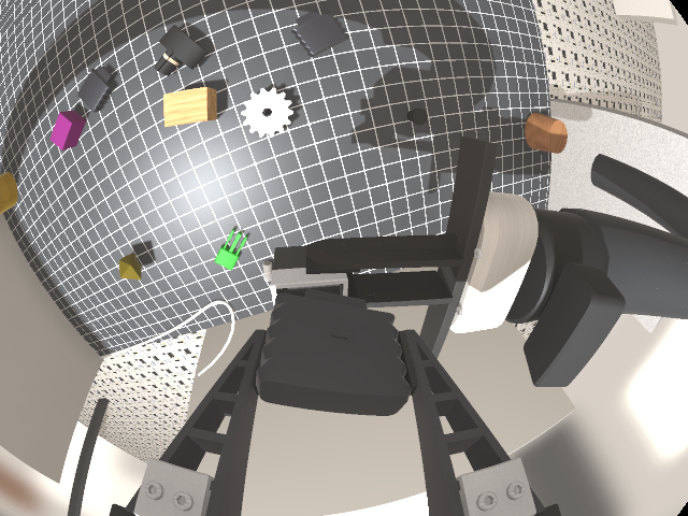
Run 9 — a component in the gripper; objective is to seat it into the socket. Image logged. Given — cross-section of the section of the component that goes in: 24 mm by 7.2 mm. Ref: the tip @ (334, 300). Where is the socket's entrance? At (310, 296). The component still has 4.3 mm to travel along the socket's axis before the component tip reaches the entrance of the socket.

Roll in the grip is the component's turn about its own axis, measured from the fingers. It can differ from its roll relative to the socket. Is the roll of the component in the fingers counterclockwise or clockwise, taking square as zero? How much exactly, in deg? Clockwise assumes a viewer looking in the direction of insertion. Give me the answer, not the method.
Clockwise, 14 degrees

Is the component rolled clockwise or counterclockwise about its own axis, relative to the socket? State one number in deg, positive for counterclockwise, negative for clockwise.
-14

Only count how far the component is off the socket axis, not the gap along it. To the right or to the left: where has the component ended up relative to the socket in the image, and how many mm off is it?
To the right, 9.6 mm

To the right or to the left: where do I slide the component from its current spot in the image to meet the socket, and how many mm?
To the left, 9.6 mm

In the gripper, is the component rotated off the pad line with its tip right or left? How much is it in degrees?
0 degrees

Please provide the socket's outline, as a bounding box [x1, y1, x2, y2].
[275, 283, 343, 308]

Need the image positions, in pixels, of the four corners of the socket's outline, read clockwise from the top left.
(275, 288), (343, 283), (342, 303), (279, 308)

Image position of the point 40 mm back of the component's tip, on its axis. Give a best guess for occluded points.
(334, 386)

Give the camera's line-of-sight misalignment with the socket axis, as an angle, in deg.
39 degrees

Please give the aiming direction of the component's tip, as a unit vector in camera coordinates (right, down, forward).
[0.00, -0.53, 0.85]

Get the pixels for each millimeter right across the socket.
2.4

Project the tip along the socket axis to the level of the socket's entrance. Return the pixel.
(333, 293)

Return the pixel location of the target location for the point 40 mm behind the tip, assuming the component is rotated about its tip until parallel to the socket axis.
(352, 385)
